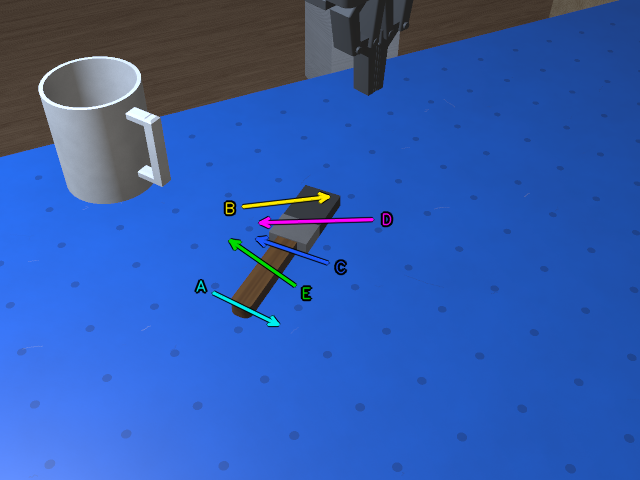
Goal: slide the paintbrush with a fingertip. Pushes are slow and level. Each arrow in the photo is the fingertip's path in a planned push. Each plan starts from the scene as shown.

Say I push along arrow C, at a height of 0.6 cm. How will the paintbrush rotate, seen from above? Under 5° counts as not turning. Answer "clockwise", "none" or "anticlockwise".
clockwise

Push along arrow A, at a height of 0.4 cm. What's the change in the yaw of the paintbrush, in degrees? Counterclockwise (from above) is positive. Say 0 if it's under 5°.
26

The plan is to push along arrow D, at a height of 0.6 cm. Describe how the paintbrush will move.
It slides, and turns counterclockwise by about 40° (seen from above).
